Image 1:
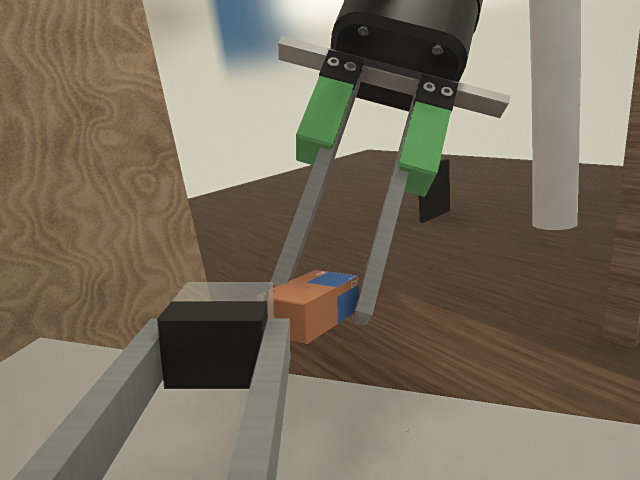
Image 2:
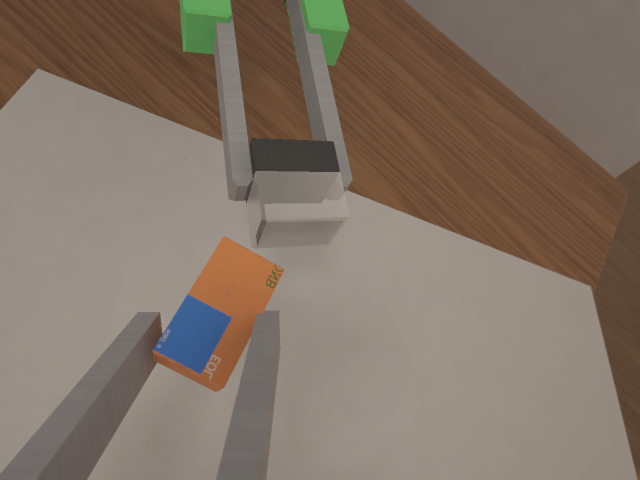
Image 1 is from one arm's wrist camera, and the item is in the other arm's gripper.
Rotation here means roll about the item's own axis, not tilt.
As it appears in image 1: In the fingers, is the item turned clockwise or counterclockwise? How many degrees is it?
counterclockwise, 19°
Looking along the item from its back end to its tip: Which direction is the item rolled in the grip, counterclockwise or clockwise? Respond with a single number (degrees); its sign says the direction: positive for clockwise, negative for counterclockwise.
19
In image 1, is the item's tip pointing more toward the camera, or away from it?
toward
